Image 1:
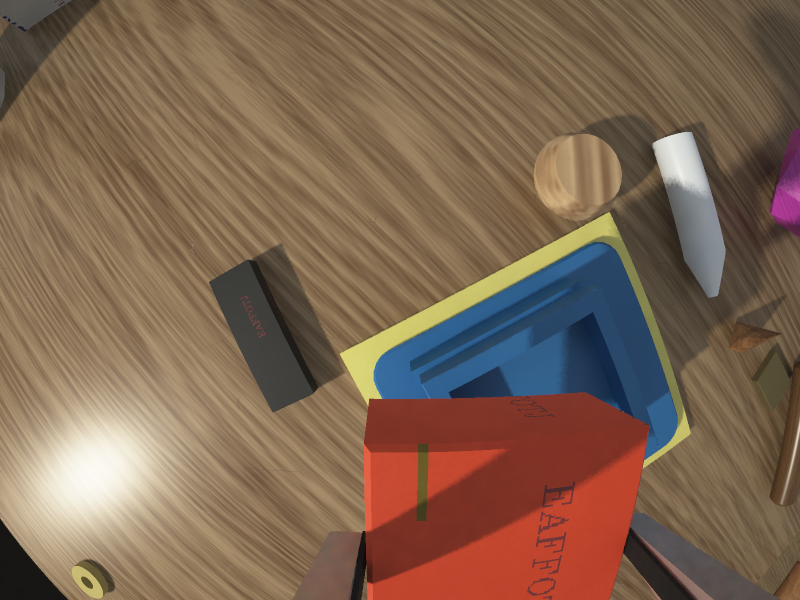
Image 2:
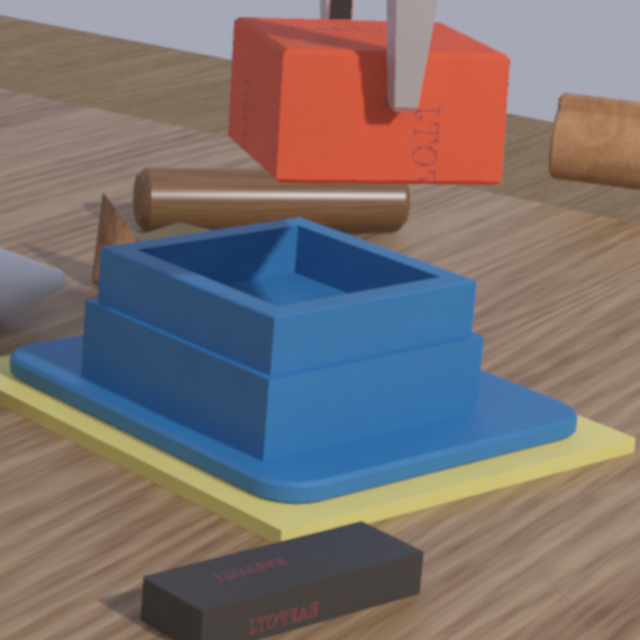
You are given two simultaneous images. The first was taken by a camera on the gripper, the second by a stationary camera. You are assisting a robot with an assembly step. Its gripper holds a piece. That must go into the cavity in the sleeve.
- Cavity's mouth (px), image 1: (555, 421)
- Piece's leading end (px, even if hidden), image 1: (476, 495)
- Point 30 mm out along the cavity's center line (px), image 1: (598, 460)
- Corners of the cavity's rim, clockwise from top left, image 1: (448, 392), (593, 312), (642, 442), (514, 518)
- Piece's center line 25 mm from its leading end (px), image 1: (506, 560)
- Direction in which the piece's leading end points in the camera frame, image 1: [-0.04, -0.03, 1.00]
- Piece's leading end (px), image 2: (359, 162)
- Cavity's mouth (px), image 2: (288, 263)
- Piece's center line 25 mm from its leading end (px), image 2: (367, 44)
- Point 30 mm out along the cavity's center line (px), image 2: (298, 132)
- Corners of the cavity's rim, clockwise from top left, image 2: (136, 249), (298, 225), (441, 277), (277, 306)
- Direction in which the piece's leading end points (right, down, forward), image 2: [-0.06, 0.97, 0.23]
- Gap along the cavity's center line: 30.6 mm
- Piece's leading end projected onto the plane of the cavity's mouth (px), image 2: (348, 301)
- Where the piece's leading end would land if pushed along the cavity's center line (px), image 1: (459, 445)

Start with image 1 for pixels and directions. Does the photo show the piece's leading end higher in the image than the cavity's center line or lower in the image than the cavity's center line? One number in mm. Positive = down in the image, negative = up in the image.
6.1

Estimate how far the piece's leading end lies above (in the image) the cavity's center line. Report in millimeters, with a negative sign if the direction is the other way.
-6.1

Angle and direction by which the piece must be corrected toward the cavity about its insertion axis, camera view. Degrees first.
28° counterclockwise
